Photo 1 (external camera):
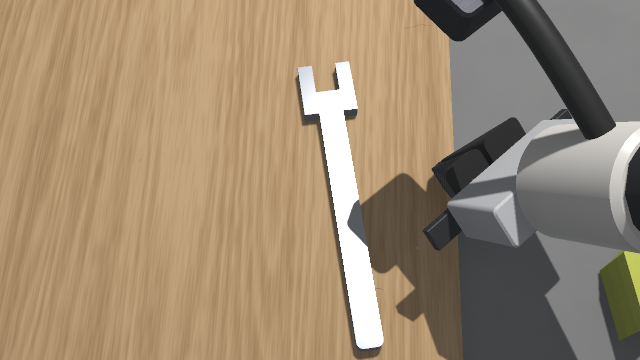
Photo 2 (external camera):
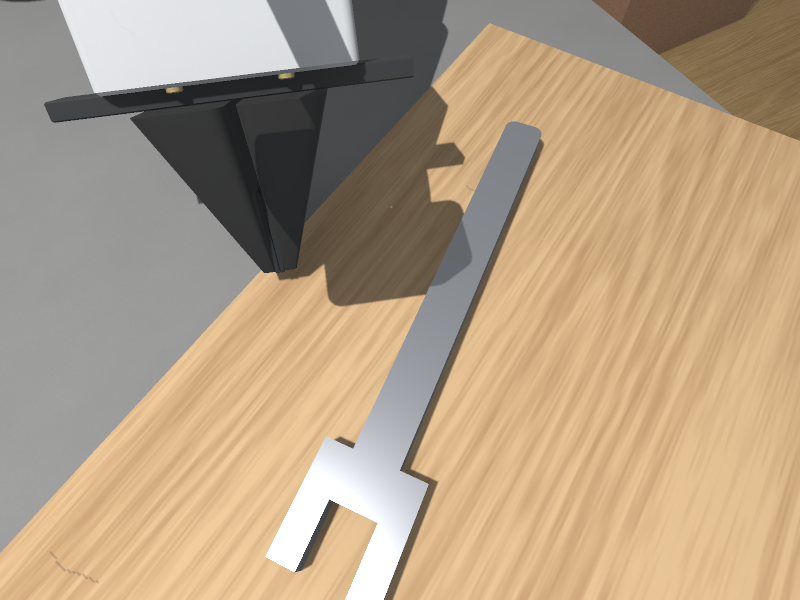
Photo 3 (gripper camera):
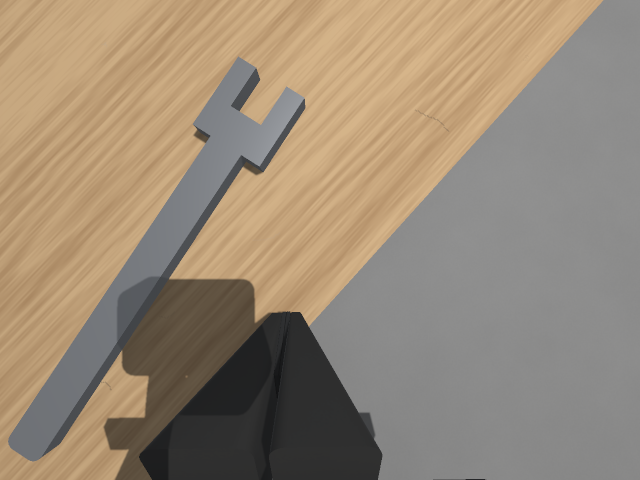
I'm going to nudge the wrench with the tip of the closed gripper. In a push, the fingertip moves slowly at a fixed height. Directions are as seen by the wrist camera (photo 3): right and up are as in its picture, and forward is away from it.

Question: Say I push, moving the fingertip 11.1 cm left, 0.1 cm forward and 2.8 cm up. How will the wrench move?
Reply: It slides, and turns clockwise by about 30° (seen from above).
